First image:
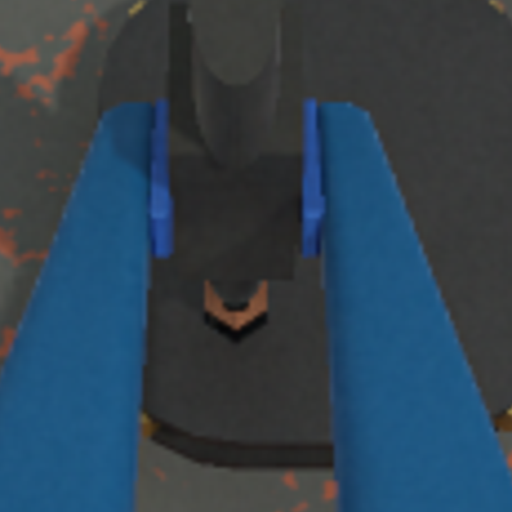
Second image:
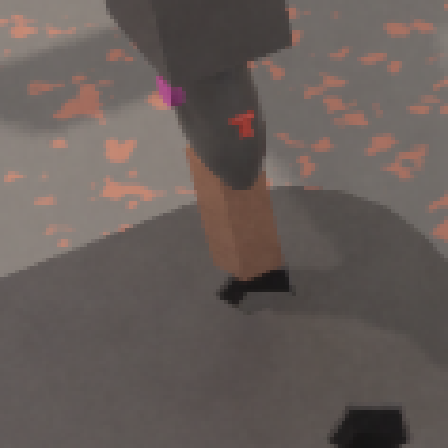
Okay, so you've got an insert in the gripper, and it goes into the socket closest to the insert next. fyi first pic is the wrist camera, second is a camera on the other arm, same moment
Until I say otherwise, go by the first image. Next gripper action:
It's lined up and straight, so guide it straight in.
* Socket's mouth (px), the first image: (235, 310)
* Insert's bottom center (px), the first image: (236, 300)
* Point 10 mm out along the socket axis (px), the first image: (235, 281)
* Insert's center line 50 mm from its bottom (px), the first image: (235, 100)
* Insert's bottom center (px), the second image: (251, 257)
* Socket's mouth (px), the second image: (257, 286)
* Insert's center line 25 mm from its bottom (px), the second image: (201, 34)
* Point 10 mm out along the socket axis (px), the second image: (239, 205)
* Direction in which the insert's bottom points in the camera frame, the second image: [0.02, 0.73, 0.68]
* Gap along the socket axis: 3.7 mm
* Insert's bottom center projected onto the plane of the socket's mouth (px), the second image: (257, 286)
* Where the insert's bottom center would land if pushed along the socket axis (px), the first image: (236, 310)
